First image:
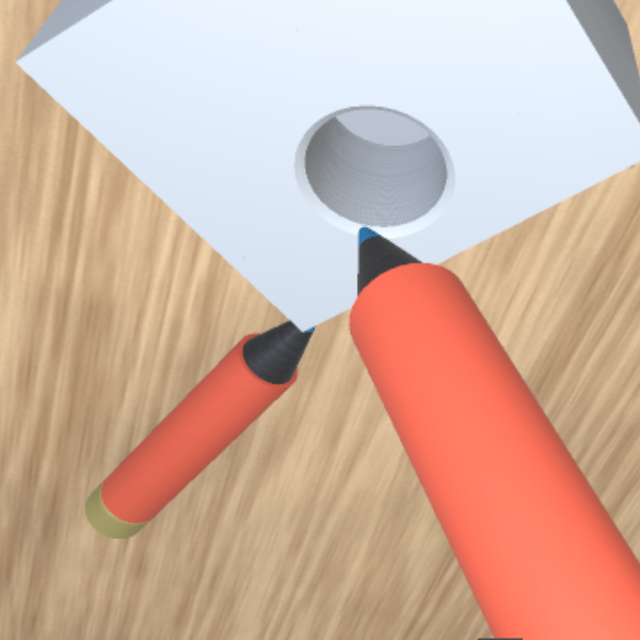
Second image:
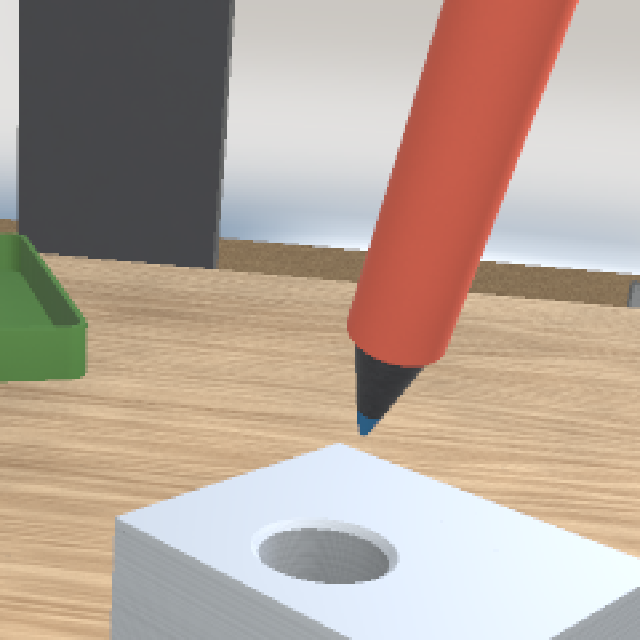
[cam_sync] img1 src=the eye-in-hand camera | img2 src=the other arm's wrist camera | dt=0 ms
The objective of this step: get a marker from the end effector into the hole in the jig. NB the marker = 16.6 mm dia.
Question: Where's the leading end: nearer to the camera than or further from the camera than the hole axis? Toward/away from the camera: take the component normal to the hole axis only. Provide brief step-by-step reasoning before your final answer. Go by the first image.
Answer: The first image: leading end at (364, 231), hole at (376, 175)
The second image: leading end at (363, 432), hole at (324, 549)
Let g be the gap along the axis, d the offset away from the first image's camera, and s the offset to the right in the first image
s ≈ -0.5 mm
In the first image it looks 8.6 mm out along the axis: 0.55 g + 0.83 d = 8.6
In the second image it looks 20.8 mm out along the axis: 0.9 g - 0.06 d - 0.43 s = 20.8
Solving: g = 22.6 mm, d = -4.6 mm
Answer: Nearer
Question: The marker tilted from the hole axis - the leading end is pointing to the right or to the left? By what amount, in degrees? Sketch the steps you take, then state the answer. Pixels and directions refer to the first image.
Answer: Leading end at (364, 231)
50 mm back along its center line: (486, 452)
If it were straight, that would be at (324, 488)
The difference has a component of 153.9 px to the right
At about 8.75 px/mm, that's 153.9 / 8.75 = 17.6 mm
Its tail end leans asin(17.6 / 50) = 21° that way, so its leading end points to the left
Answer: Left, 21°
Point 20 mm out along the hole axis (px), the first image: (365, 246)
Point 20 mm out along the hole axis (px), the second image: (335, 445)
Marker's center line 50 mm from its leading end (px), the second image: (449, 179)
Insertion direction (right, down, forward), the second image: [-0.06, 0.92, 0.39]
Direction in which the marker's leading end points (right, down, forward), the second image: [-0.15, 0.71, 0.68]
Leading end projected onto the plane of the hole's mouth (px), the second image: (349, 549)
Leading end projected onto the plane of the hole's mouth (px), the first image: (376, 152)
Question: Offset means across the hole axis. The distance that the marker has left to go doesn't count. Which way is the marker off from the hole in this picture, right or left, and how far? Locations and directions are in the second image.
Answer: Right, 4.5 mm
